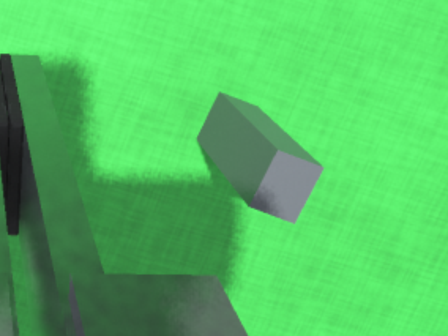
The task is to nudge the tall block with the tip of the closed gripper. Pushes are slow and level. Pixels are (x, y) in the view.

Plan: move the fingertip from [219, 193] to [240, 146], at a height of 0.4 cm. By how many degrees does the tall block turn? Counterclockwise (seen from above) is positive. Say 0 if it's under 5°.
24
